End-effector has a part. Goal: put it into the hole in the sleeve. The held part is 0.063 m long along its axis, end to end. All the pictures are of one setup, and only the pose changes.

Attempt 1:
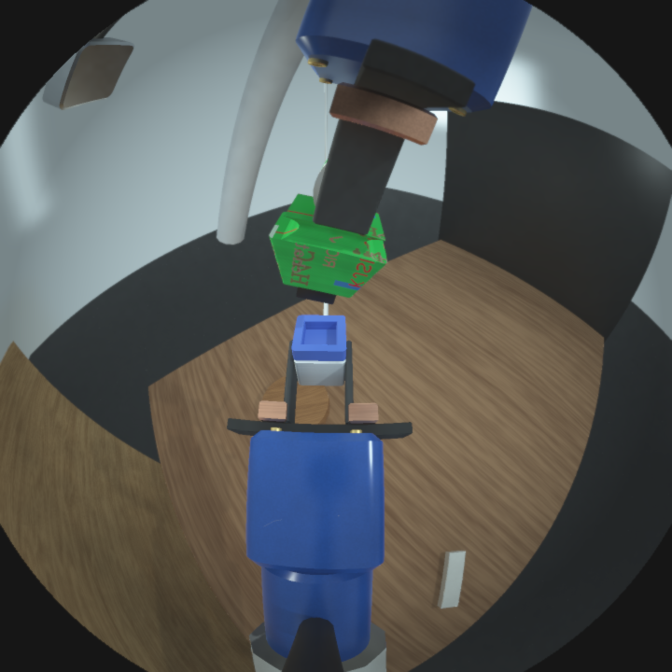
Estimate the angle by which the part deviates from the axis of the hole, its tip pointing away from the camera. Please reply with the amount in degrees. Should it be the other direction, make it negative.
9

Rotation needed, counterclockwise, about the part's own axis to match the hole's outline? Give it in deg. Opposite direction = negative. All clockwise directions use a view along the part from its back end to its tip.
2

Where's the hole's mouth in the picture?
x=320, y=331

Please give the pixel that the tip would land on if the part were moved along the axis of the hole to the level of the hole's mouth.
x=318, y=325

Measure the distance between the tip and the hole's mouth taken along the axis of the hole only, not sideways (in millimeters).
23.4 mm

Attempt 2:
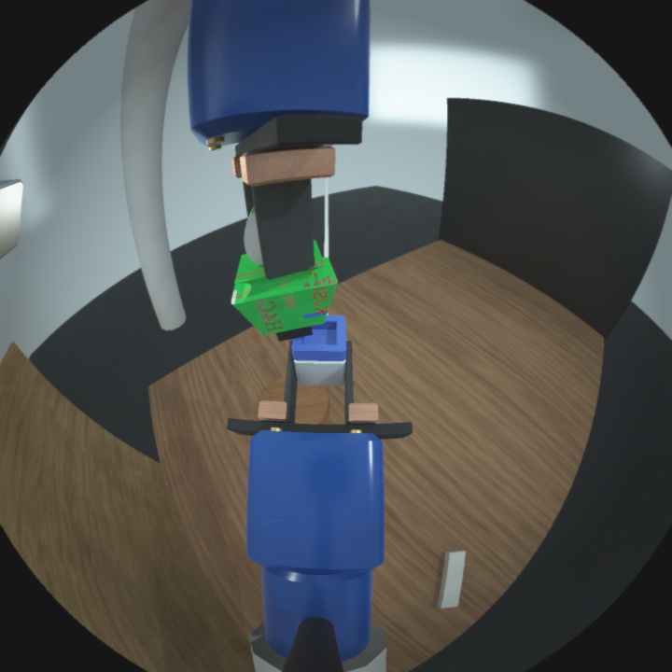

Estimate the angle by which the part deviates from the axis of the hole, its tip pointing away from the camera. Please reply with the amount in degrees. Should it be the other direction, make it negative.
1

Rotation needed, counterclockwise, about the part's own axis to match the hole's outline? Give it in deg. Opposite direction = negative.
-12

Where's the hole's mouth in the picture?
x=320, y=331

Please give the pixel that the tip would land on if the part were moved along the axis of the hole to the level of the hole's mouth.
x=295, y=331

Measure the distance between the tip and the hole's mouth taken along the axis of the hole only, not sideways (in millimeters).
3.2 mm

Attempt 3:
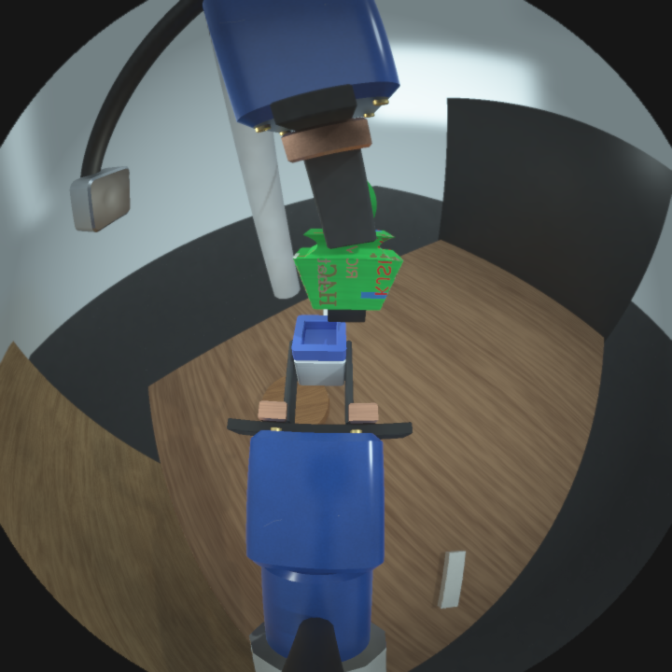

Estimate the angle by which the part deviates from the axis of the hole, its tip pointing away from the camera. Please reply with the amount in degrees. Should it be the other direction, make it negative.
-14

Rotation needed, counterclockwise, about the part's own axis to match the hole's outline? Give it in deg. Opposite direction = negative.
1

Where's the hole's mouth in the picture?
x=320, y=331

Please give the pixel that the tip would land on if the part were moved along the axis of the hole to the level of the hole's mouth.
x=345, y=332

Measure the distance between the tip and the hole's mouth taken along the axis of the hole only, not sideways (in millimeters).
12.3 mm

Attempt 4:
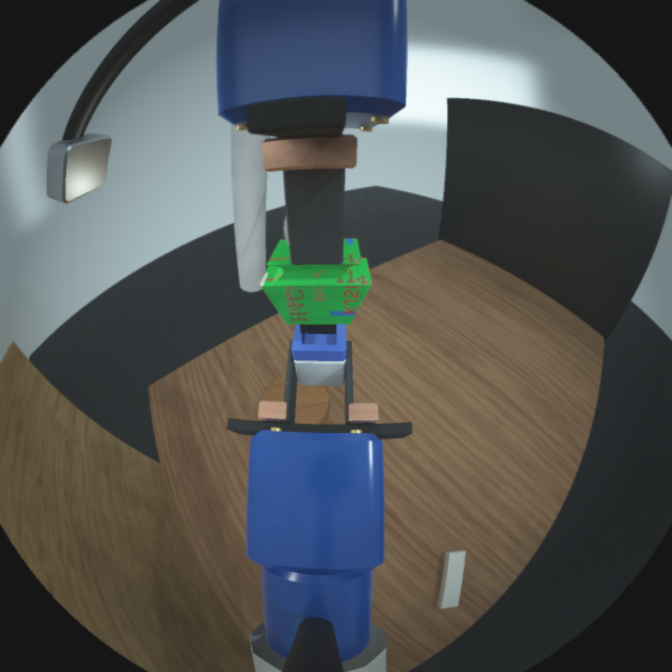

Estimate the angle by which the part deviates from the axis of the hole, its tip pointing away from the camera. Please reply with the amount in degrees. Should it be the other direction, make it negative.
0

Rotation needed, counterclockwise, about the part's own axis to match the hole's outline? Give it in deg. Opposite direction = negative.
0

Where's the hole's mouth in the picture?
x=320, y=331

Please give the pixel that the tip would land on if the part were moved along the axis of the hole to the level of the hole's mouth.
x=320, y=331

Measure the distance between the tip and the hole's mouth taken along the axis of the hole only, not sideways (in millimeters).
6.3 mm

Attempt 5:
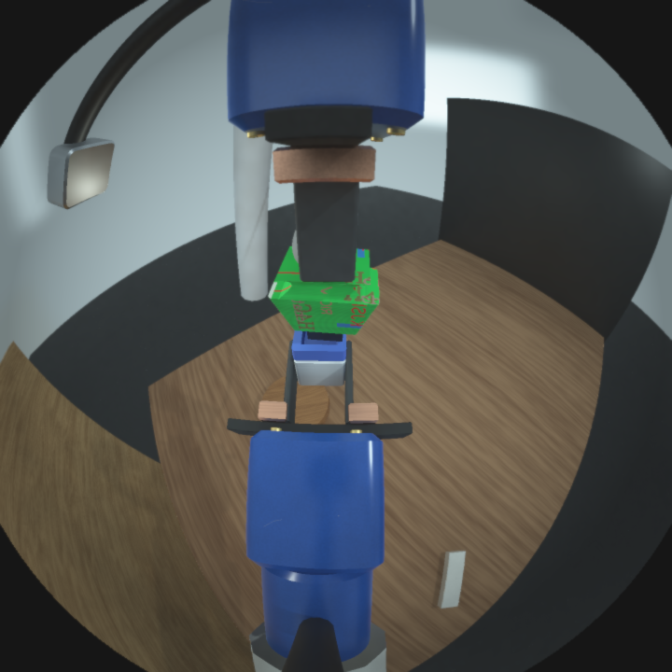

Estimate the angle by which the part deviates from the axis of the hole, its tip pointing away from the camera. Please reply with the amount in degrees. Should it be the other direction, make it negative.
7

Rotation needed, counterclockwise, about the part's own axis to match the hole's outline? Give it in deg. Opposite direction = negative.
4

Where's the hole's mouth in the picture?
x=320, y=331

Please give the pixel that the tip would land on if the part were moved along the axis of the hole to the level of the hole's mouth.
x=326, y=331

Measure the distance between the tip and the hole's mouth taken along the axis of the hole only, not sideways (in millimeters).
2.7 mm

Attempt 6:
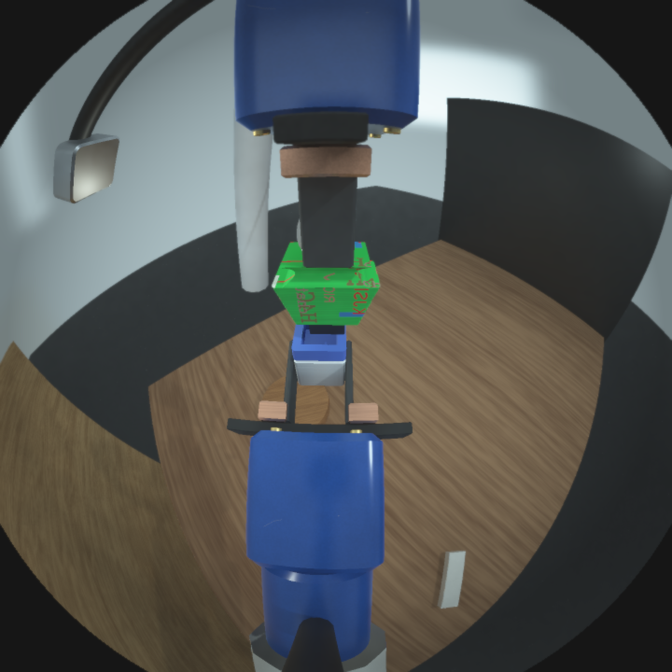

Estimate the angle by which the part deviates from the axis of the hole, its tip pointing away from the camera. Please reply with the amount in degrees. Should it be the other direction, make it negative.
0

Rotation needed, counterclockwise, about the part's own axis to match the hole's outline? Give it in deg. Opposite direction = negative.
0

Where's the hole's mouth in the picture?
x=320, y=331

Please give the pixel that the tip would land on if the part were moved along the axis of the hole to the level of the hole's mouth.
x=327, y=328

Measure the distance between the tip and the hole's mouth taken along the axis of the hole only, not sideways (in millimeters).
3.7 mm
